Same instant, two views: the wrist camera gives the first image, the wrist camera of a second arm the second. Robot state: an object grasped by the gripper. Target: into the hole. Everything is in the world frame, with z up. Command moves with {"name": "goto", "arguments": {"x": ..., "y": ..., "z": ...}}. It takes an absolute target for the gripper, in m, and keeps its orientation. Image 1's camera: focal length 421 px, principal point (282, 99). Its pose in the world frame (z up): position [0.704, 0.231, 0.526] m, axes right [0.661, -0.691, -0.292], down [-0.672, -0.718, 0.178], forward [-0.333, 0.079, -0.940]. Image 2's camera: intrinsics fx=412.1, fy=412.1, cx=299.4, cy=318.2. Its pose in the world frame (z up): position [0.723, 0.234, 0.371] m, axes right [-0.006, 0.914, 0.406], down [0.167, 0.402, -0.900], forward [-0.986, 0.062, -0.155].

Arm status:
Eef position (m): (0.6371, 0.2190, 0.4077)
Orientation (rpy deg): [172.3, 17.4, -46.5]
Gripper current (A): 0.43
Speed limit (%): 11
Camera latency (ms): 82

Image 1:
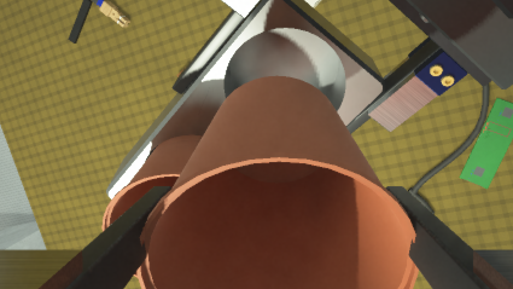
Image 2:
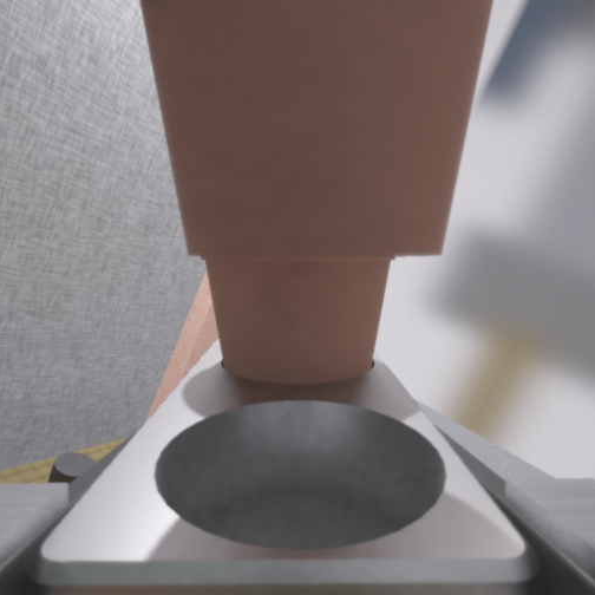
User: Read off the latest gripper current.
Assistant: 0.43 A
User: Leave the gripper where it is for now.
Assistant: {"name": "goto", "arguments": {"x": 0.6371, "y": 0.2190, "z": 0.4077}}
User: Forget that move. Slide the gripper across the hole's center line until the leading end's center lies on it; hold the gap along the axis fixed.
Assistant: {"name": "goto", "arguments": {"x": 0.6401, "y": 0.2167, "z": 0.4067}}
